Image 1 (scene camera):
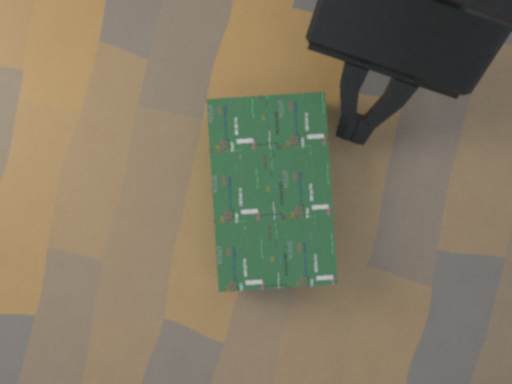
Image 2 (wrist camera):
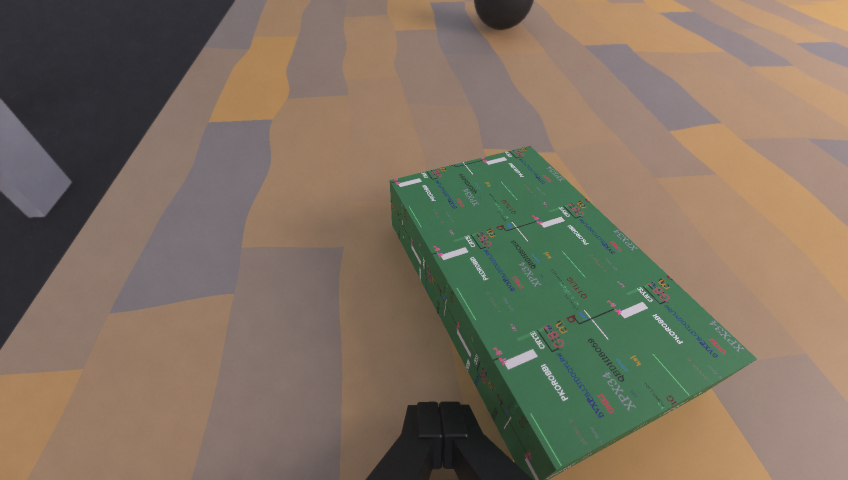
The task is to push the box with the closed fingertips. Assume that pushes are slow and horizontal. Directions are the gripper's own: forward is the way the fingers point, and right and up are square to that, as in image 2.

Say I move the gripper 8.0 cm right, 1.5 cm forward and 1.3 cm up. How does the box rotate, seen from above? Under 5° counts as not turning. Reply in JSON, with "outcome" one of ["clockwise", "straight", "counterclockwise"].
{"outcome": "counterclockwise"}
